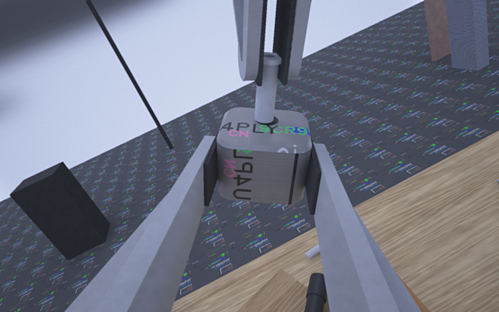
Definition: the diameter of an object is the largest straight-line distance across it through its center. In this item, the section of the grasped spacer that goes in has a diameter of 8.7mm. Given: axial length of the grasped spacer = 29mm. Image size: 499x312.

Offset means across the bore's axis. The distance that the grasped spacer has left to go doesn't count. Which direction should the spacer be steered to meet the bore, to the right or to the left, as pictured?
It should be steered to the right.
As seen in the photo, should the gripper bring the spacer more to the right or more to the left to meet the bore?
It should bring it more to the right.
